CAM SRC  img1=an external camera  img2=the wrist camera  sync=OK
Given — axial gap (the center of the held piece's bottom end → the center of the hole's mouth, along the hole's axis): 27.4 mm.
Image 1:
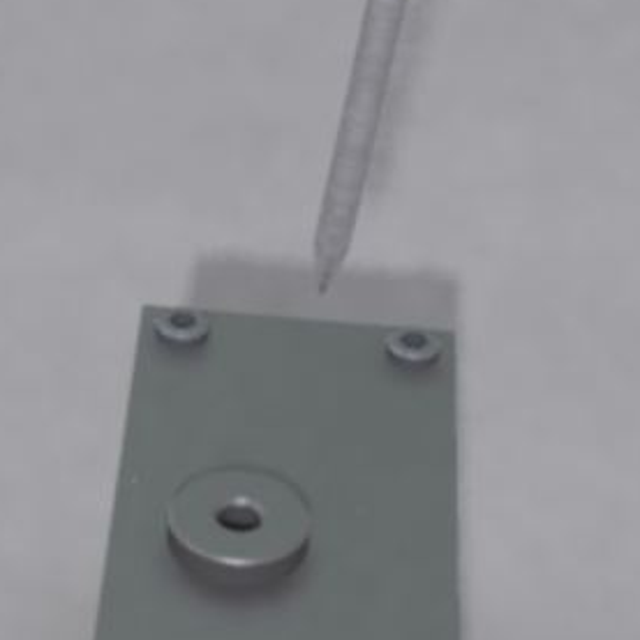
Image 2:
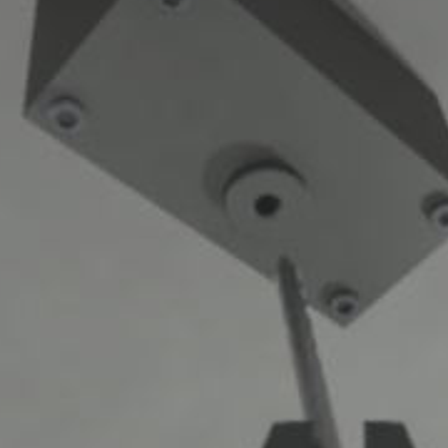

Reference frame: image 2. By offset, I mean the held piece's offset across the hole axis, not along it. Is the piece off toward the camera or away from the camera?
toward the camera

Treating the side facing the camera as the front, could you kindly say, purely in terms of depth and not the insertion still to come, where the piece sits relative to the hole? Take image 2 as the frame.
In front of it

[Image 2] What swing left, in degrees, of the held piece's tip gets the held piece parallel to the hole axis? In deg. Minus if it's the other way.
-1

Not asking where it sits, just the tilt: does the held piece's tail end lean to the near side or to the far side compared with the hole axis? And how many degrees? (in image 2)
8° to the near side
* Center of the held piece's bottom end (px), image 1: (320, 293)
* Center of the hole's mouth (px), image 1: (239, 514)
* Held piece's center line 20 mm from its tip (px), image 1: (356, 133)
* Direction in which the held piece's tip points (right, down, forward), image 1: [-0.17, 0.85, 0.50]
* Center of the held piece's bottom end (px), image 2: (282, 256)
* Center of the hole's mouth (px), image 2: (267, 207)
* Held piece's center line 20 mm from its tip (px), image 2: (297, 320)
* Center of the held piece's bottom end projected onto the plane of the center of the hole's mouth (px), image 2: (267, 165)
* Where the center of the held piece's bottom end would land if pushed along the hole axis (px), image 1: (300, 485)
